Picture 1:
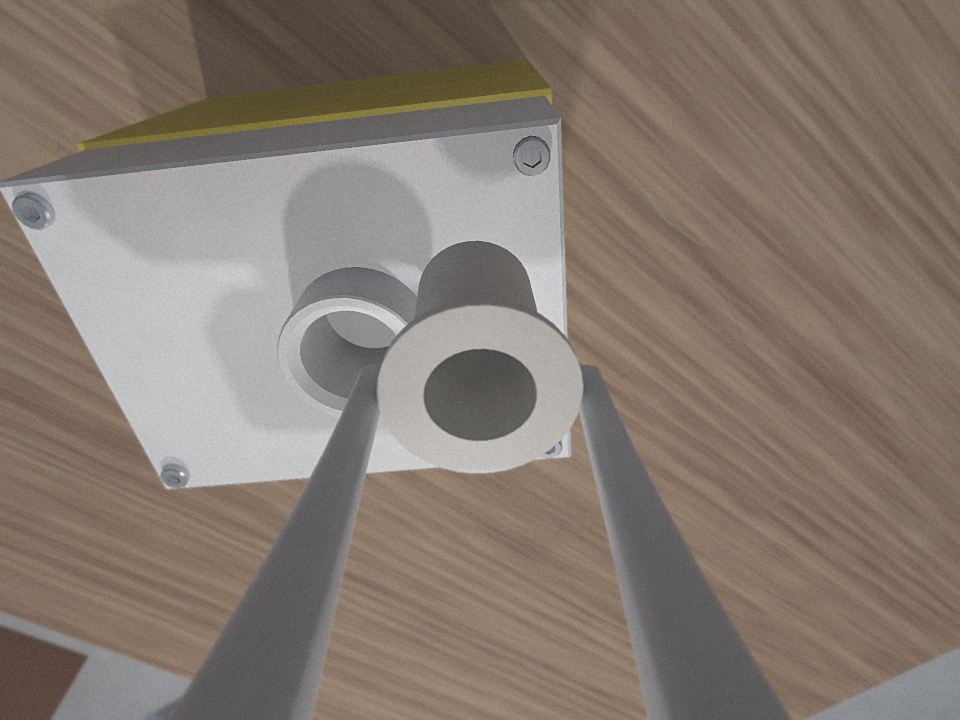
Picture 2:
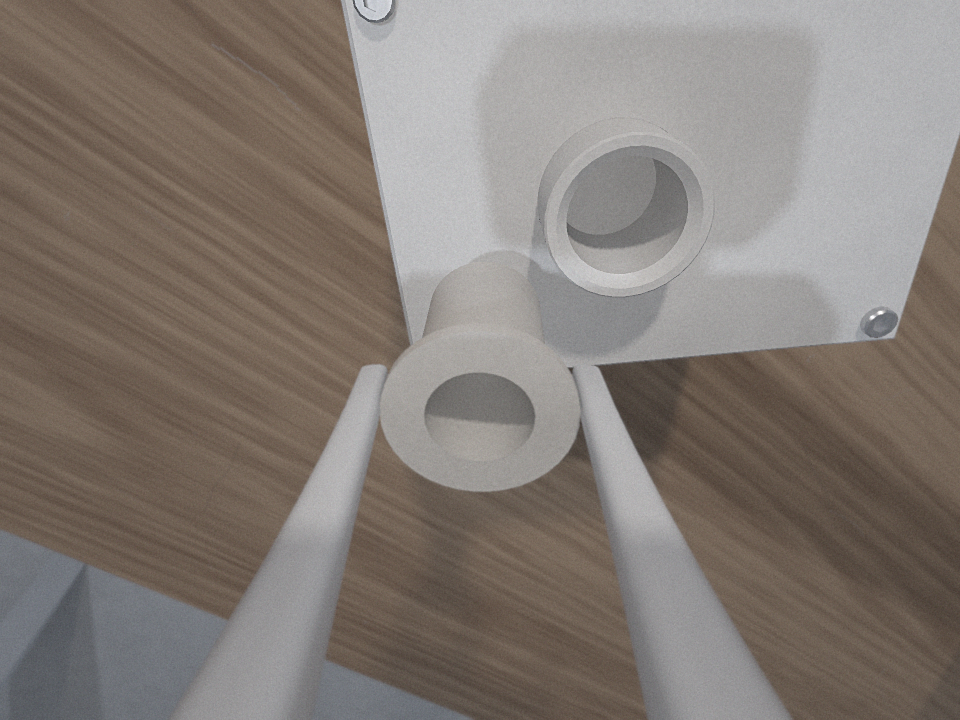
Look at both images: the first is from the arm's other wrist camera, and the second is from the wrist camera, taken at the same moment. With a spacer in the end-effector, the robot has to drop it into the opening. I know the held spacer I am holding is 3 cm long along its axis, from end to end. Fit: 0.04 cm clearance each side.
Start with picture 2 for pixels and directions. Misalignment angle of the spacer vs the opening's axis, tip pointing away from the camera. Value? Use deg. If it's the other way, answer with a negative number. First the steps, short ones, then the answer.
Tip at (485, 313)
30 mm back along its center line: (479, 418)
If it were straight, that would be at (486, 418)
The difference has a component of 2.3 px toward the camera
At about 6.17 px/mm, that's 2.3 / 6.17 = 0.4 mm
Its rear end leans asin(0.4 / 30) = 1° that way, so its tip points away from the camera
Final answer: 1
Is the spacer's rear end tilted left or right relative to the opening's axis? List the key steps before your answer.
Tip at (485, 313)
30 mm back along its center line: (479, 418)
If it were straight, that would be at (486, 418)
The difference has a component of 6.7 px left
At about 7.44 px/mm, that's 6.7 / 7.44 = 0.9 mm
Its rear end leans asin(0.9 / 30) = 2° that way, so its tip points right
Final answer: left
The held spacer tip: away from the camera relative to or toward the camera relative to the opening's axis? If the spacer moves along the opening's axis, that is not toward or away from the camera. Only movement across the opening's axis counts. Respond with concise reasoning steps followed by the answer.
Picture 2: tip at (485, 313), opening at (629, 221)
Picture 1: tip at (474, 294), opening at (350, 362)
Let g be the gap along the axis, d the offset away from picture 2's camera, and s the offset to the right in picture 2
s ≈ -27.7 mm
In picture 2 it looks -1.5 mm out along the axis: 0.39 g + 0.86 d + 0.32 s = -1.5
In picture 1 it looks -18.0 mm out along the axis: 0.57 g - 0.62 d + 0.55 s = -18.0
Solving: g = 3.0 mm, d = 7.2 mm
Final answer: away
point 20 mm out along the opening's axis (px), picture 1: (327, 428)
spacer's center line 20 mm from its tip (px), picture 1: (478, 355)
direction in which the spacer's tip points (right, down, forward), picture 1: [-0.03, -0.53, 0.84]
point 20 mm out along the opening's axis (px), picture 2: (662, 269)
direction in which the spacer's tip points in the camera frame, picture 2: [0.03, -0.53, 0.85]
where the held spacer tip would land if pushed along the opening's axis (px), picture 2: (484, 306)
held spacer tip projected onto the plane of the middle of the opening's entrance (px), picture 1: (474, 287)
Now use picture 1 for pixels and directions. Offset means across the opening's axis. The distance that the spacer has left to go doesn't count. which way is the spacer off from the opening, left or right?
right
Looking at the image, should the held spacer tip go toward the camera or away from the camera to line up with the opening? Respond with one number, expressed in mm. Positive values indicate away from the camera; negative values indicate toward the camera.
21.1
